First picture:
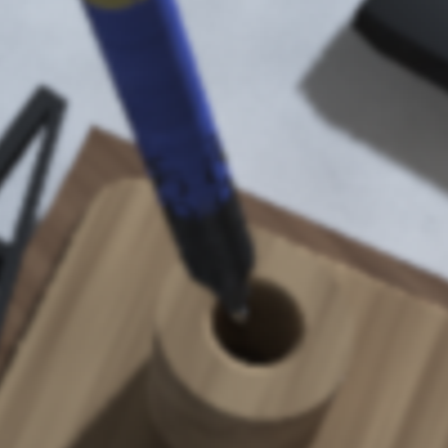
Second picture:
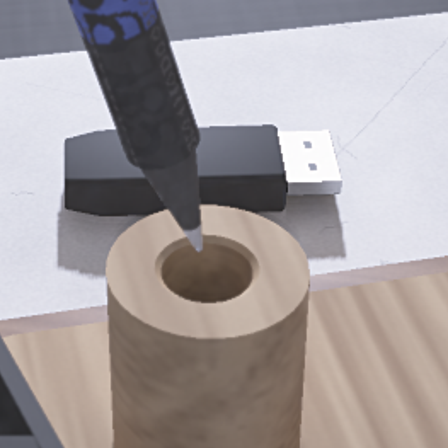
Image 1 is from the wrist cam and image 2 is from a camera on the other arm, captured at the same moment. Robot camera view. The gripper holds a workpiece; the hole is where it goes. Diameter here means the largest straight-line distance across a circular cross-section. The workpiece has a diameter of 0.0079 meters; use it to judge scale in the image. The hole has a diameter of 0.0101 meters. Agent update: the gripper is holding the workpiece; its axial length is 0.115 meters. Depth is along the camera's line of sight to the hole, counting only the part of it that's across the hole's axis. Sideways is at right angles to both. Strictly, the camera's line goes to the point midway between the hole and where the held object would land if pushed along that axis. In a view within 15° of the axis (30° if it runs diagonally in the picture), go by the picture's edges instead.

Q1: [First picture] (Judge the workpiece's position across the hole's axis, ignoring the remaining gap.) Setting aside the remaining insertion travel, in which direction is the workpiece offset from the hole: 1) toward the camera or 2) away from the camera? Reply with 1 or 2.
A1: 1
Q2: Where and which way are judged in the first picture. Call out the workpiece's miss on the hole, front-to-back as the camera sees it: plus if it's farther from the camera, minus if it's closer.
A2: -1.7 mm
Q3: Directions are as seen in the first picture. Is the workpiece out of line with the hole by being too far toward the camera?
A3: Yes
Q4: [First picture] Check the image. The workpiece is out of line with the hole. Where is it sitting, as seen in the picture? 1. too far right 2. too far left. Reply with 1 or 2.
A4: 2
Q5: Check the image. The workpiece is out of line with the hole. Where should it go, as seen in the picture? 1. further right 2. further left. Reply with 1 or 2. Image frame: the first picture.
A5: 1
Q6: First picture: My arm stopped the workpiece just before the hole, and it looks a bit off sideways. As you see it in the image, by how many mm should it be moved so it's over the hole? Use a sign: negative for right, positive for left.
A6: -1.6 mm
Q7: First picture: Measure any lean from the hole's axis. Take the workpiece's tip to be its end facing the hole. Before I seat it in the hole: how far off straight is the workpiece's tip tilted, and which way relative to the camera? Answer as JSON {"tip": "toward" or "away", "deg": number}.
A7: {"tip": "toward", "deg": 1.9}
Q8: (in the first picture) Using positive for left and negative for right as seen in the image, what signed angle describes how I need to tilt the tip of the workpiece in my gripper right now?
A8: 14.8°
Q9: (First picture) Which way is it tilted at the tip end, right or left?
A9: right
